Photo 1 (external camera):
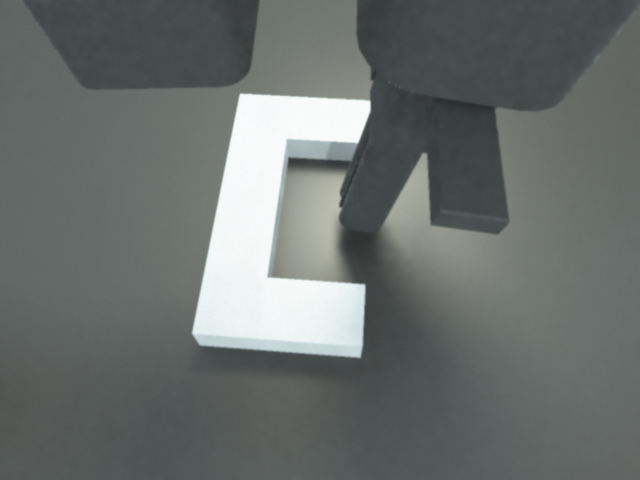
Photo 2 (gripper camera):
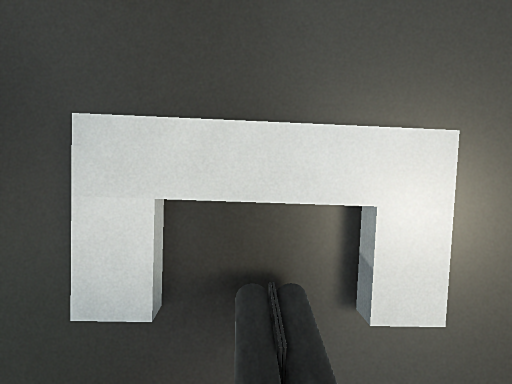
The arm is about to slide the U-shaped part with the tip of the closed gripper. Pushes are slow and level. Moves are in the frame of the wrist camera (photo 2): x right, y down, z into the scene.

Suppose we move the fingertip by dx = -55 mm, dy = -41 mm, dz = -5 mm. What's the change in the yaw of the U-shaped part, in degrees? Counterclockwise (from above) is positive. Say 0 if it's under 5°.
-22
